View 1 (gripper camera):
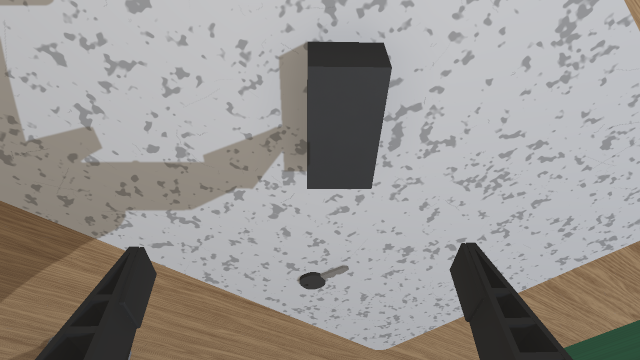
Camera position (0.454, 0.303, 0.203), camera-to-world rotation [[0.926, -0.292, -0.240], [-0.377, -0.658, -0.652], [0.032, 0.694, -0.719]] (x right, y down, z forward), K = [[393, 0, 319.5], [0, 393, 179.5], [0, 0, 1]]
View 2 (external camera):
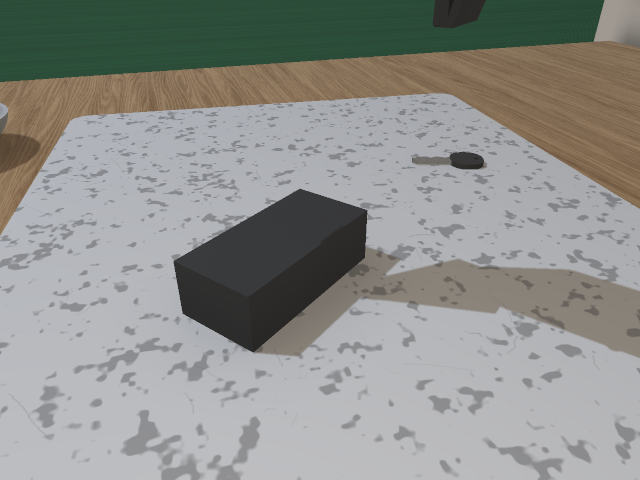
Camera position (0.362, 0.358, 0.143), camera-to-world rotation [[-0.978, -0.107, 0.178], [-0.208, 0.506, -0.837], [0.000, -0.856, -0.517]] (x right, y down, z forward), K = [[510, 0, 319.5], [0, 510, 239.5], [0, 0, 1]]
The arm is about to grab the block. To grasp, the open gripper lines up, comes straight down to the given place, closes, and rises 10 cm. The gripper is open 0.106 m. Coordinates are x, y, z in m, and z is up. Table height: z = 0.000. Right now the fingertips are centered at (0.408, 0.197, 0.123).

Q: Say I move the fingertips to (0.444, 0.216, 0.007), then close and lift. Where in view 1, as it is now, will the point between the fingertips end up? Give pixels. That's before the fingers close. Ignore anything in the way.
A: (352, 30)

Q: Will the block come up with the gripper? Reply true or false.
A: false

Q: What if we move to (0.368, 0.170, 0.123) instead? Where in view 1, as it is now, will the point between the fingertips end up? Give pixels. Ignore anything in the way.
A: (243, 316)
